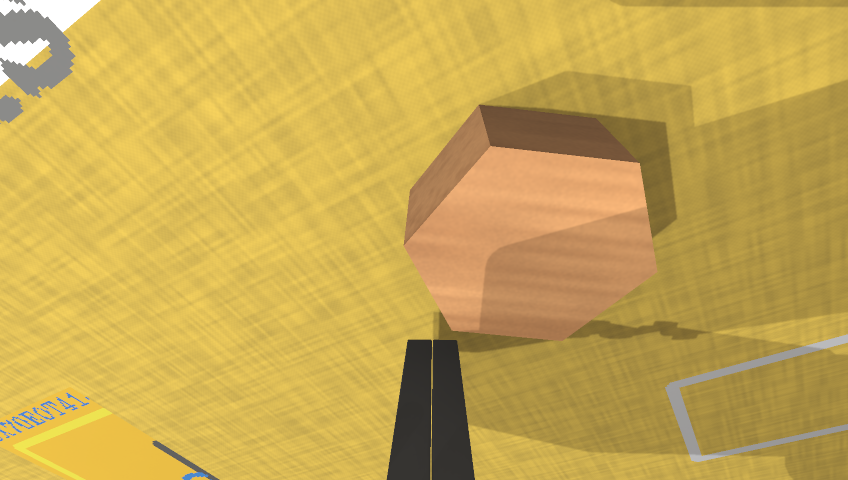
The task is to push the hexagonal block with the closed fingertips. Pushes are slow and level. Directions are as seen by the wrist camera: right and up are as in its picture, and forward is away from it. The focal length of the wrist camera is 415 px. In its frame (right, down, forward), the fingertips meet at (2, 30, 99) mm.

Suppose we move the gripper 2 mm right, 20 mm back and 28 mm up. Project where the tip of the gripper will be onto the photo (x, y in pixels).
(443, 247)

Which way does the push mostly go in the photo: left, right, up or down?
up

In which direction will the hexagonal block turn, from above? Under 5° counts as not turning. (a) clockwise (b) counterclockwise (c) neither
a

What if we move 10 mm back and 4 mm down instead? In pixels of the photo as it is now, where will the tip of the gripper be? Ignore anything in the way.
(433, 397)
